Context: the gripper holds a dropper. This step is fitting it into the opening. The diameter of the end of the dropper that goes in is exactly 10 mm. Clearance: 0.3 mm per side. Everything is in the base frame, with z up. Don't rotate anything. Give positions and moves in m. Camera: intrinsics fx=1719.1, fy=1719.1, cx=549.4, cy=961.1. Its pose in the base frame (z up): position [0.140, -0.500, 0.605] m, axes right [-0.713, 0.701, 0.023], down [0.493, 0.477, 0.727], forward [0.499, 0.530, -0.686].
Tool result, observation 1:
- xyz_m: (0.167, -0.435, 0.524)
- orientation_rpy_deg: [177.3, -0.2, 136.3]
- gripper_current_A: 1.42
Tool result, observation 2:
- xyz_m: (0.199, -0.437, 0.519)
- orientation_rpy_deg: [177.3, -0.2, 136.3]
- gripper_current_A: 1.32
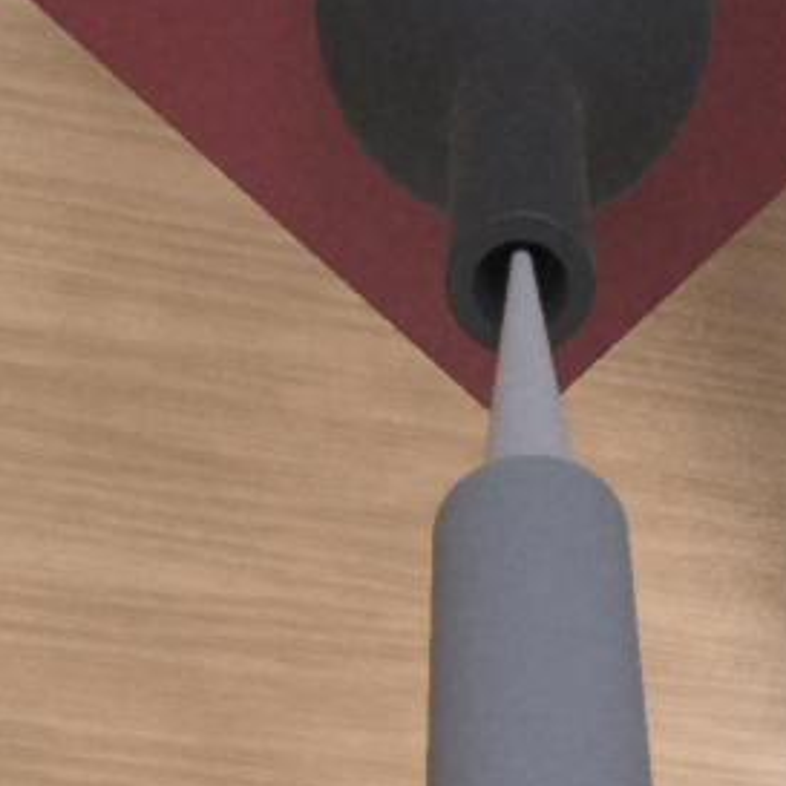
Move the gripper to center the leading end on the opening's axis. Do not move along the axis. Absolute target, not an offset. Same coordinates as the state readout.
(0.201, -0.435, 0.519)
